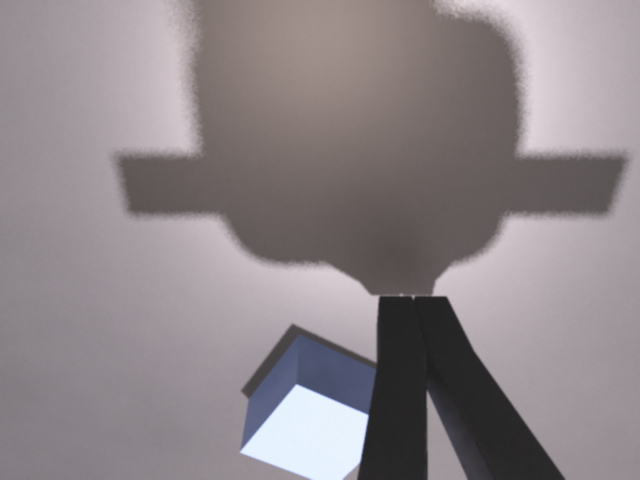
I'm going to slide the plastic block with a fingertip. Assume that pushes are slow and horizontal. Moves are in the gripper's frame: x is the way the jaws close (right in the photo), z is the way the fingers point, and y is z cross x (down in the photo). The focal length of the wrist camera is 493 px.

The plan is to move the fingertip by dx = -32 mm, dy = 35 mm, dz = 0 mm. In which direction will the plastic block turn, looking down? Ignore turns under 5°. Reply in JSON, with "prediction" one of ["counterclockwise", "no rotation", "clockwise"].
{"prediction": "counterclockwise"}

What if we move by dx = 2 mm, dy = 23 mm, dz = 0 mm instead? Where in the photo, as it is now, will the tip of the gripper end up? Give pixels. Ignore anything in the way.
[410, 370]

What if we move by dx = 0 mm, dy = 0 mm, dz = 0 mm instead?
[411, 312]
